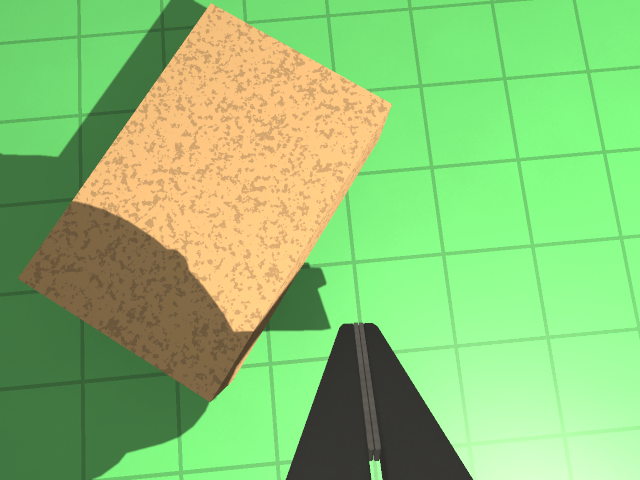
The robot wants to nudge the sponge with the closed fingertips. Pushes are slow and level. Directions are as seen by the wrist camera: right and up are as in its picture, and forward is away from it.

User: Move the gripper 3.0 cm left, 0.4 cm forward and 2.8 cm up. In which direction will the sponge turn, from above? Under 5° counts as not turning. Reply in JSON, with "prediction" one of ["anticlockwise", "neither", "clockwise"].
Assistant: {"prediction": "neither"}

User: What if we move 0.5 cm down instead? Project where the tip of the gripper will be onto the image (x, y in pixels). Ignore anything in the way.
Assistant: (358, 347)

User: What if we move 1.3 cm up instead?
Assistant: (358, 280)

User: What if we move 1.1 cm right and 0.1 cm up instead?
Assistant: (400, 326)
